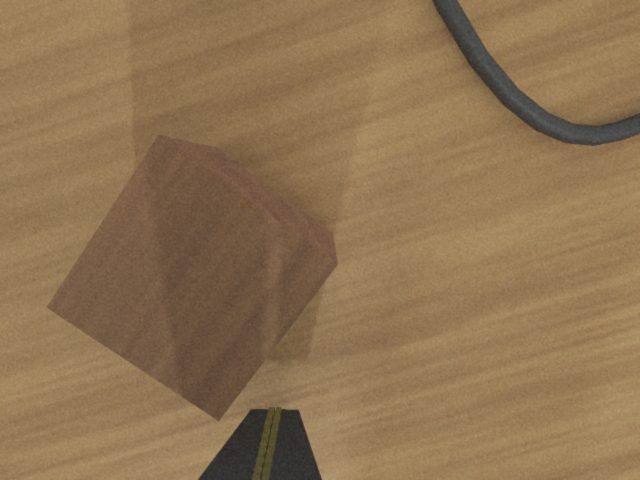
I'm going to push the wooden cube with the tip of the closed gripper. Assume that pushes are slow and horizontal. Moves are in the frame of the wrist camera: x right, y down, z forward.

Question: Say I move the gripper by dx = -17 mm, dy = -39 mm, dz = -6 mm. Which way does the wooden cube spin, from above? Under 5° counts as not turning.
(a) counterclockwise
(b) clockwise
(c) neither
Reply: b

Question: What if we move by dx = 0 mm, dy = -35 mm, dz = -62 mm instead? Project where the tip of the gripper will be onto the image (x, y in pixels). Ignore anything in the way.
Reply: (216, 388)

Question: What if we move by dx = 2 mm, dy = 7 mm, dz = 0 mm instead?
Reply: (285, 461)

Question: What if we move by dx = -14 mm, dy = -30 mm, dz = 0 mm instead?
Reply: (222, 320)
